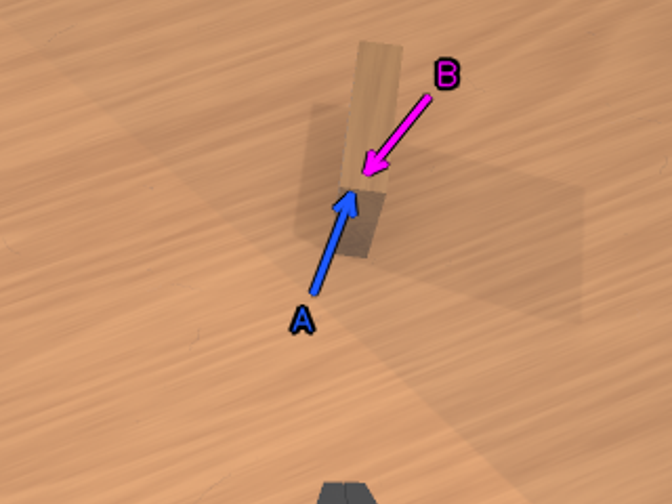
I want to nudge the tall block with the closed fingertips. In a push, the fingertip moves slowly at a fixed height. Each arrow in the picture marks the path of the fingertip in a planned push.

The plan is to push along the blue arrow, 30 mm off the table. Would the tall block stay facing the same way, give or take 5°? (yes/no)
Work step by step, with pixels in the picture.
The push goes from (313, 292) to (350, 195).
In the picture, it goes mostly up.
The center of mass is at (363, 158). Projected to the push's height, it's at (361, 165).
The push's line passes through the center of mass.
Pushing up, through the center of mass, slides it with almost no turn.
Answer: yes
